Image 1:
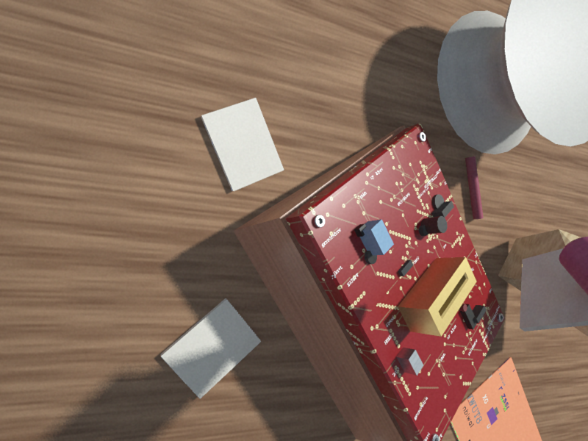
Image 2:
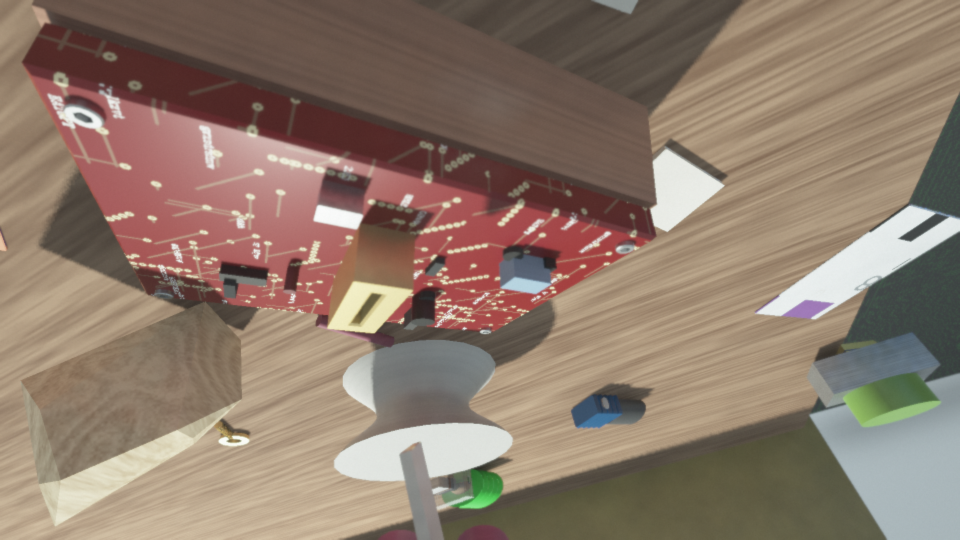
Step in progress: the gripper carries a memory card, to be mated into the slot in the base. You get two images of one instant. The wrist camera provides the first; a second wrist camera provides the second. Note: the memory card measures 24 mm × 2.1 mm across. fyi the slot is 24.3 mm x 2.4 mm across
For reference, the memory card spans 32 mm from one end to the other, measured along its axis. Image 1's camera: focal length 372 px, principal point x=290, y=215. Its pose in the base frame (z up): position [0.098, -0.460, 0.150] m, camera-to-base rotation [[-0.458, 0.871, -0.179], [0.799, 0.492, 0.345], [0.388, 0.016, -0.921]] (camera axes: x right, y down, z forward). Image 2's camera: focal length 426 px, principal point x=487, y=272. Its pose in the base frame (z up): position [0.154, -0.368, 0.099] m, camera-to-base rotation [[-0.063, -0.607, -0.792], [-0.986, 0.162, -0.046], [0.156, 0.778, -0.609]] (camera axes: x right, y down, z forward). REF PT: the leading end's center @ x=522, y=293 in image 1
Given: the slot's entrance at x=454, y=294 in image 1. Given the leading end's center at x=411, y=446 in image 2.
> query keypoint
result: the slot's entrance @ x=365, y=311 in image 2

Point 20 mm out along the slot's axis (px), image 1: x=507, y=297
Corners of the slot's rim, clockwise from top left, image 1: x=465, y=274, x=467, y=278, x=442, y=316, x=439, y=311
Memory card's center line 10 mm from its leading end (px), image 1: x=555, y=287
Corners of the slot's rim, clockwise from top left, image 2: x=372, y=293, x=383, y=295, x=359, y=326, x=350, y=325
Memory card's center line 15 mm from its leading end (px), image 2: x=429, y=526
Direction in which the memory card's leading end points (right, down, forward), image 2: [-0.28, -0.92, 0.28]
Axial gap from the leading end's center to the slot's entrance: 3.08 cm
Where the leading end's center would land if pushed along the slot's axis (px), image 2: x=416, y=303
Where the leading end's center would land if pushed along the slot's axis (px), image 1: x=434, y=289
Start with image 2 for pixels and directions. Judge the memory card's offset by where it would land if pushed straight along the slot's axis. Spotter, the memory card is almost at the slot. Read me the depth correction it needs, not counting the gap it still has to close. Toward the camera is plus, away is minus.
-6.9 mm
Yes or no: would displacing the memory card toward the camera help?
No
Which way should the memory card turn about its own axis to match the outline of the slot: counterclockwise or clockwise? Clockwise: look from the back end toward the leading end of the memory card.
Clockwise
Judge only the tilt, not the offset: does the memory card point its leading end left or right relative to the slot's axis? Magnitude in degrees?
Left, 16 degrees
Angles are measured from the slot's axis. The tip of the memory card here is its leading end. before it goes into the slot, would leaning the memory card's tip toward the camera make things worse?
yes
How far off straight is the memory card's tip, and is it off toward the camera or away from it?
4°, toward the camera
